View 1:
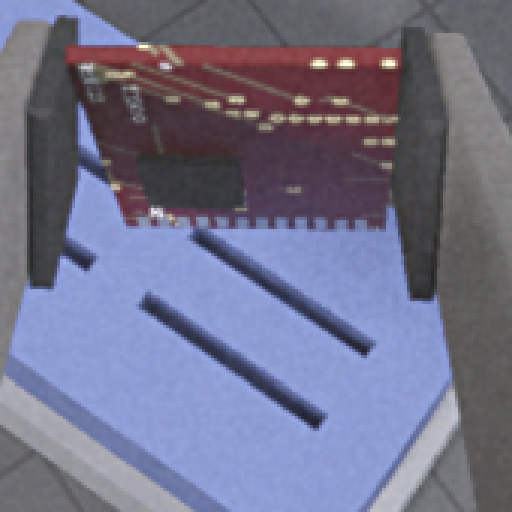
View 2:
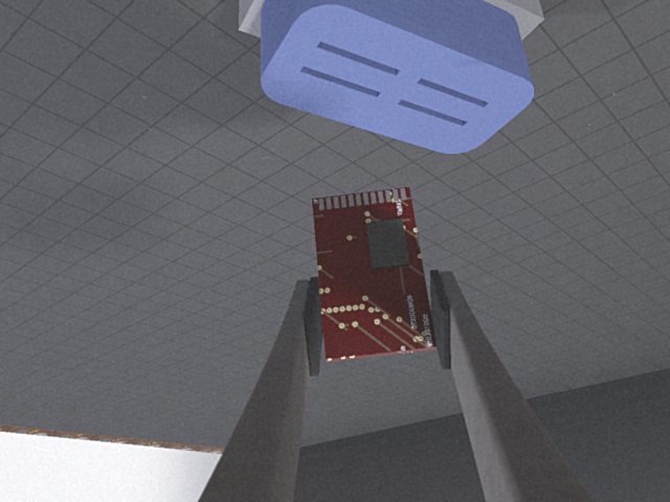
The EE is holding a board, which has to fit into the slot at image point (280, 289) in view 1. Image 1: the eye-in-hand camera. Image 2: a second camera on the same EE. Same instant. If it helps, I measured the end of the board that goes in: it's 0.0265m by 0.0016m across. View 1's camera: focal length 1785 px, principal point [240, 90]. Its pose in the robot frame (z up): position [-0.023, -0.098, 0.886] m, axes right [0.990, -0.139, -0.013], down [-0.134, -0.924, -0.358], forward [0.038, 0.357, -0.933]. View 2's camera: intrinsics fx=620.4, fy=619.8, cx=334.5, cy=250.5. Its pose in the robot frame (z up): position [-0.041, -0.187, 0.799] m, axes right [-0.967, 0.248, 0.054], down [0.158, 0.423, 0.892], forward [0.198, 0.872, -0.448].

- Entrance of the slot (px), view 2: [341, 82]

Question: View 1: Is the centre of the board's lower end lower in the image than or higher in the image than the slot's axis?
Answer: Lower
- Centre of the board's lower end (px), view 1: [255, 221]
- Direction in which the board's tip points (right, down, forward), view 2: [-0.09, -0.89, 0.45]

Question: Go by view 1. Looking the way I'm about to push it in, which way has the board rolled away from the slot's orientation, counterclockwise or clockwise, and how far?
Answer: Counterclockwise, 33.2°.

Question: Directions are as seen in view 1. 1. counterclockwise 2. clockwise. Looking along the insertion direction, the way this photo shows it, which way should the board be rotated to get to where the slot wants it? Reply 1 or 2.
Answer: 2
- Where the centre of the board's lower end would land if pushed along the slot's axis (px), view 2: [350, 72]
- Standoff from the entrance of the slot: 43.1 mm
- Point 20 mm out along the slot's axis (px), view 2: [345, 135]
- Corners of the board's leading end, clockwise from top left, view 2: [311, 198], [409, 186], [409, 189], [312, 201]

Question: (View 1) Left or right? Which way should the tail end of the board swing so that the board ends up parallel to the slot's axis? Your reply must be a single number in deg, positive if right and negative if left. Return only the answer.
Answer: 2.0
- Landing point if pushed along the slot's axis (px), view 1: [257, 321]
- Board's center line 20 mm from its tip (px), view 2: [369, 260]
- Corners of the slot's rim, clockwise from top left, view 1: [197, 222], [376, 342], [365, 358], [186, 237]
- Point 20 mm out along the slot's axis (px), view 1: [282, 245]

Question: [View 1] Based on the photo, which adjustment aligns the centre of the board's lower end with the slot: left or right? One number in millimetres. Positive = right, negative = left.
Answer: 2.9

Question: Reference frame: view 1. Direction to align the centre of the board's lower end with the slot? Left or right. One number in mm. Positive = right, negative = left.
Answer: 2.9
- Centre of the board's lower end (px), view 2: [360, 193]
